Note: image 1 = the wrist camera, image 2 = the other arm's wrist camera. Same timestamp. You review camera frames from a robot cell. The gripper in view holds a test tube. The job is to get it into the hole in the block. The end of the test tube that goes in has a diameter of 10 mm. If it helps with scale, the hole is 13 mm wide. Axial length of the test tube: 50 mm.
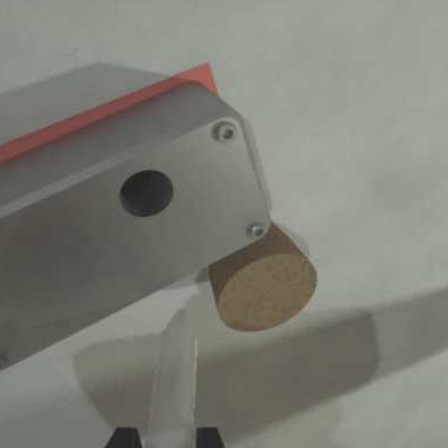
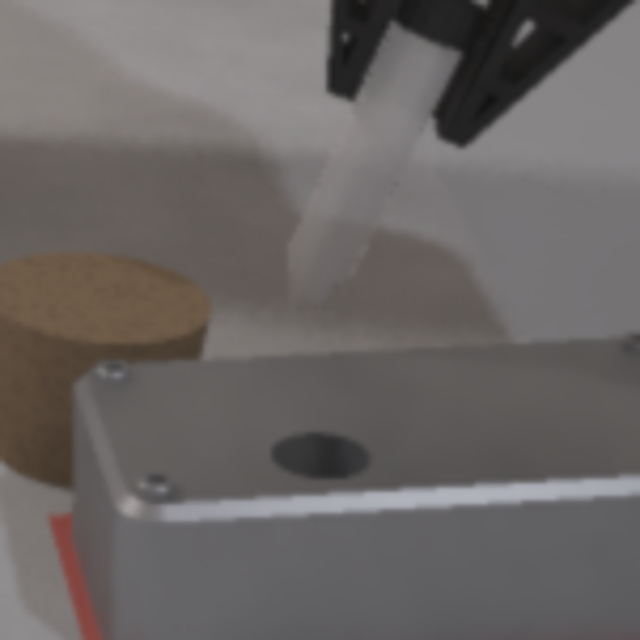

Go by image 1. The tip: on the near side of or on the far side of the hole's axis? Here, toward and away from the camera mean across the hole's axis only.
far side

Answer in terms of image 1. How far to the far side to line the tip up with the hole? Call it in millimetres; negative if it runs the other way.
-38.9

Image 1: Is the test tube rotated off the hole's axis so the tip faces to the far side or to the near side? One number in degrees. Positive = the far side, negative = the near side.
-1.3

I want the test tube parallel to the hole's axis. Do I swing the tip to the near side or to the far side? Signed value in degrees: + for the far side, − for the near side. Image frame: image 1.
1.3

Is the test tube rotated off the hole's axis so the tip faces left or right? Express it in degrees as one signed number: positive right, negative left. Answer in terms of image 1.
21.2

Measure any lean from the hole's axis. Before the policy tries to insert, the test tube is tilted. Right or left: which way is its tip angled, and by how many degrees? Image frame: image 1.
Right, 21.2 degrees
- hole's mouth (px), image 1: (147, 194)
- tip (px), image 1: (180, 311)
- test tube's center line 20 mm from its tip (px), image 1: (174, 382)
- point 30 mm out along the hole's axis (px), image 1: (182, 279)
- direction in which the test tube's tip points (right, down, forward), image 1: [0.00, -0.58, 0.82]
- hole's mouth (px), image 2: (320, 455)
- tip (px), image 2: (297, 310)
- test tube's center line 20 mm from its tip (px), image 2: (355, 189)
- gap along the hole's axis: 3.3 mm
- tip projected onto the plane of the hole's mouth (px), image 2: (296, 330)
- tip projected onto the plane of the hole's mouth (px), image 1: (177, 302)
